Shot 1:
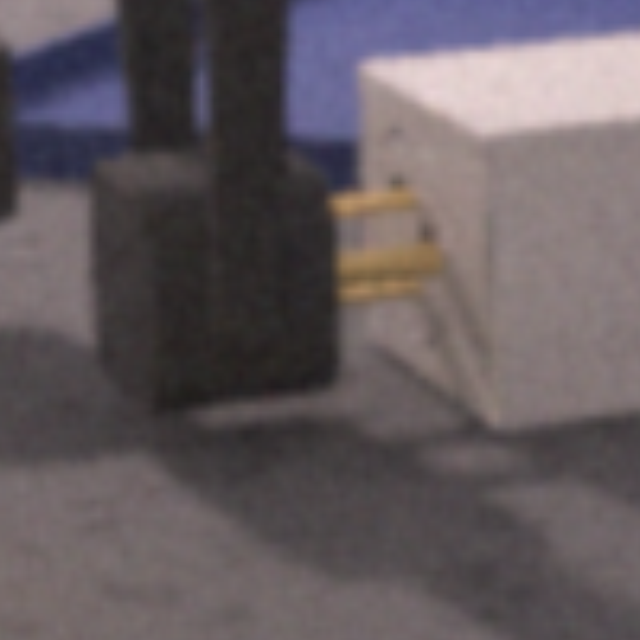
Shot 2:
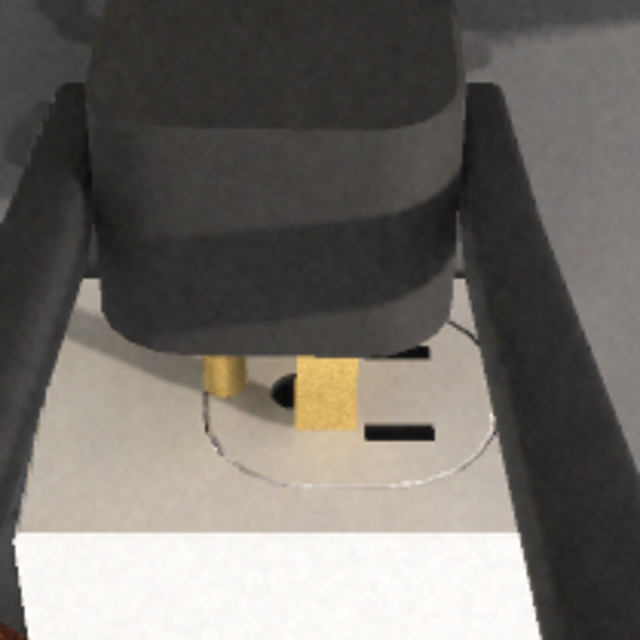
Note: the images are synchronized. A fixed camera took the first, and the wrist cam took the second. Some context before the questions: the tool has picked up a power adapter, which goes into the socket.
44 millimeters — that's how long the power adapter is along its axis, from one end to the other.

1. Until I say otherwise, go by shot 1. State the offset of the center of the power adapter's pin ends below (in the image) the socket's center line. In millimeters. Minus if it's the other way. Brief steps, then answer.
Tip at (427, 250), socket at (411, 236)
Gap along the axis ≈ 0.3 mm
Pushed straight in, it lands at (429, 250)
Its miss has a component of 16.2 px toward the bottom of the picture
Scale that way ≈ 7.08 px/mm
Offset = 16.2 / 7.08 = 2.3 mm
Answer: 2.3

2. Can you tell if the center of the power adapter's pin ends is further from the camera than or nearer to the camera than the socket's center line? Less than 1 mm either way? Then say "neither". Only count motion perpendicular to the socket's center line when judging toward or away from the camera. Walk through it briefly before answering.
Shot 1: tip at (427, 250), socket at (411, 236)
Shot 2: tip at (279, 386), socket at (351, 391)
Let g be the gap along the axis, d the offset away from shot 1's camera, and s the offset downward in shot 1
s ≈ 2.3 mm
In shot 1 it looks -1.9 mm out along the axis: 0.95 g + 0.3 d = -1.9
In shot 2 it looks -7.8 mm across the axis (right is positive): 0.97 d - 0.24 s = -7.8
Solving: g = 0.4 mm, d = -7.5 mm
Answer: nearer

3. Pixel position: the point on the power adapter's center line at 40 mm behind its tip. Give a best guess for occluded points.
(145, 284)

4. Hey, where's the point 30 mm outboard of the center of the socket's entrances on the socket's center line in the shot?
(205, 261)

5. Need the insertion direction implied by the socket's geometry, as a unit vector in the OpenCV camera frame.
[0.89, -0.07, 0.45]

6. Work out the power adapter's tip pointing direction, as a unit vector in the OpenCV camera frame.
[0.90, -0.07, 0.43]

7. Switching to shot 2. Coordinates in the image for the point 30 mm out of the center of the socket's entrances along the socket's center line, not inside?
(351, 164)

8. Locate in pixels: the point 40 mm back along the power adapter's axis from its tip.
(278, 74)

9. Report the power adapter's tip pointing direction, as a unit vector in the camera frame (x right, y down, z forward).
[-0.02, 0.83, 0.56]

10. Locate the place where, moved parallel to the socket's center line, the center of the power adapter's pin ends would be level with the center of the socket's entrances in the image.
(279, 388)
